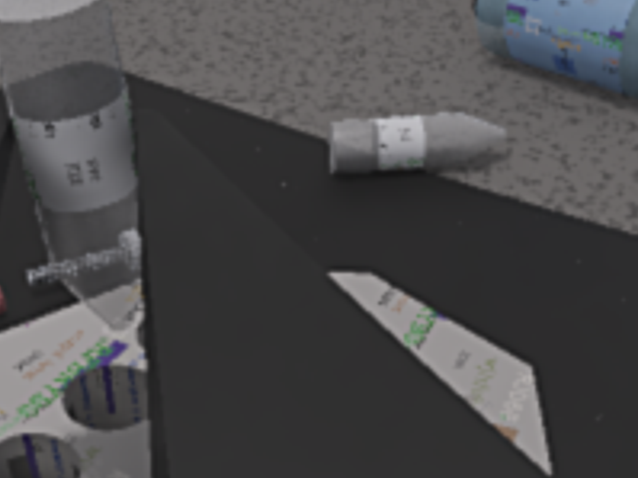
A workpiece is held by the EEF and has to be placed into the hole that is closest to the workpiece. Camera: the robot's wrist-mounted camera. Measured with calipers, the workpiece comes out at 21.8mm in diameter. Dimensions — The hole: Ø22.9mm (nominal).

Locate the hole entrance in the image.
(110, 396)

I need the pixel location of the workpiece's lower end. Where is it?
(121, 322)

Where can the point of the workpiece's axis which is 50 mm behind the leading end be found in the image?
(73, 125)

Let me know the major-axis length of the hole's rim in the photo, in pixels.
99 px

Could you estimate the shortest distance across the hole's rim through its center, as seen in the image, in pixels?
65 px

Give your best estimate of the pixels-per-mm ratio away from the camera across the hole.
2.9

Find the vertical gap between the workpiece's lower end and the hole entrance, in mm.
22.3 mm

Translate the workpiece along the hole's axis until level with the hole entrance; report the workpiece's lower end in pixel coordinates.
(130, 395)

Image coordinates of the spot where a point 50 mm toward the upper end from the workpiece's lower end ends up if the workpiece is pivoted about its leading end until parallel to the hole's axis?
(96, 116)

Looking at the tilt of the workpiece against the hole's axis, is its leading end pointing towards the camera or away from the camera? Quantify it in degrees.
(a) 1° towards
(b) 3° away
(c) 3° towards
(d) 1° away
b

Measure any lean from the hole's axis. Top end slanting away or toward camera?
toward

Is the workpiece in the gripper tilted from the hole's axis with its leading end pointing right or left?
right

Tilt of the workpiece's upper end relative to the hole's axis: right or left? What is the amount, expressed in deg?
left, 5°

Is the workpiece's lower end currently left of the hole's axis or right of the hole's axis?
right

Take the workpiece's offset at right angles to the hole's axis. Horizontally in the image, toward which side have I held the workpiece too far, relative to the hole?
The right.
